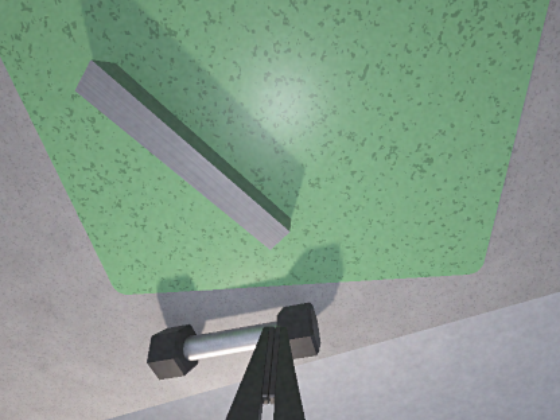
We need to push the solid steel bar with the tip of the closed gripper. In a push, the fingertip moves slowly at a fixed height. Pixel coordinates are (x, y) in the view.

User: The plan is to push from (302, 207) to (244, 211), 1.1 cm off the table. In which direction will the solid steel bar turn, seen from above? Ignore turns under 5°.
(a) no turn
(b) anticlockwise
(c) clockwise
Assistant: c
